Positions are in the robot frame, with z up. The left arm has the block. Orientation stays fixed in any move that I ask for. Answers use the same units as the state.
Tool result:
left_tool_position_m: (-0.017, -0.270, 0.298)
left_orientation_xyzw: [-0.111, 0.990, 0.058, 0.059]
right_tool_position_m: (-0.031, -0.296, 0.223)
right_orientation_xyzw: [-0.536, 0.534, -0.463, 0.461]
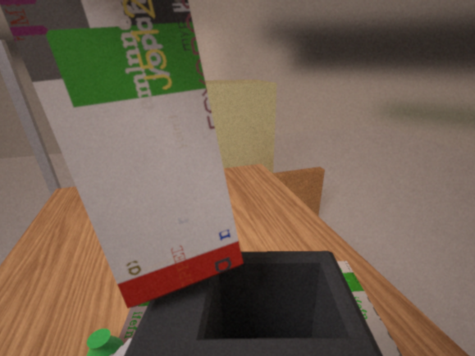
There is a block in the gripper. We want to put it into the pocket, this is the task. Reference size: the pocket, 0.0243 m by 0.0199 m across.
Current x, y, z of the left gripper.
(-0.017, -0.270, 0.298)
